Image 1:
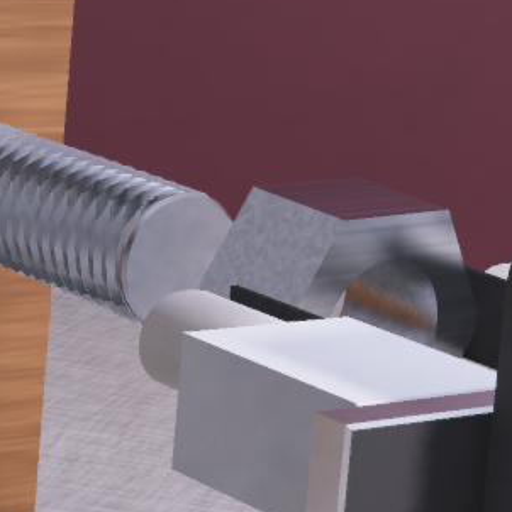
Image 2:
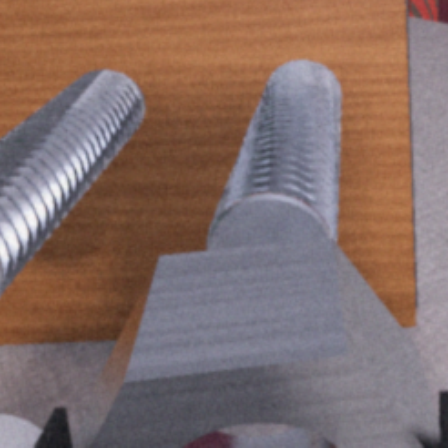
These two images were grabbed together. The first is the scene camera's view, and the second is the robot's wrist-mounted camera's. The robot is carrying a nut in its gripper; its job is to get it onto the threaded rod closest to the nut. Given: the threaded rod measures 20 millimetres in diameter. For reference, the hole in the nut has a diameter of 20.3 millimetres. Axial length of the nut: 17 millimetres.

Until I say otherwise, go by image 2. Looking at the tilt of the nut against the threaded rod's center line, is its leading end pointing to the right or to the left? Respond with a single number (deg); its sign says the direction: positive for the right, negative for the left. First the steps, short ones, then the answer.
Leading end at (259, 366)
10 mm back along its center line: (256, 444)
If it were straight, that would be at (246, 440)
The difference has a component of 11.1 px to the right
At about 10.0 px/mm, that's 11.1 / 10.0 = 1.1 mm
Its back end leans asin(1.1 / 10) = 6° that way, so its leading end points to the left
Final answer: -6
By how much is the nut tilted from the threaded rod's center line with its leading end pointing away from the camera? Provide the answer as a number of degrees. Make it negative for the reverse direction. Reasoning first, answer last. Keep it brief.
If it were straight, the nut would be seen about 41° from end-on
It's seen about 43° from end-on
Its back end leans 43 - 41 = 2° further from the camera, so its leading end points nearer to the camera
Final answer: -2
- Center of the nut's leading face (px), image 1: (289, 299)
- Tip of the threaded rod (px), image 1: (182, 262)
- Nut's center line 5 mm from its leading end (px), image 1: (315, 310)
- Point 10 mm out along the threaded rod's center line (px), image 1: (226, 279)
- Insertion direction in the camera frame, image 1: [-0.67, -0.19, 0.72]
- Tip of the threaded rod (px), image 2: (270, 255)
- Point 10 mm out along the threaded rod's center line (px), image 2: (261, 298)
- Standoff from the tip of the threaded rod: 22.1 mm
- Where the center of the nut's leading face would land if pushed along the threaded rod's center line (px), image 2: (279, 255)
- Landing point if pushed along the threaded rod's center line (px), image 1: (190, 262)
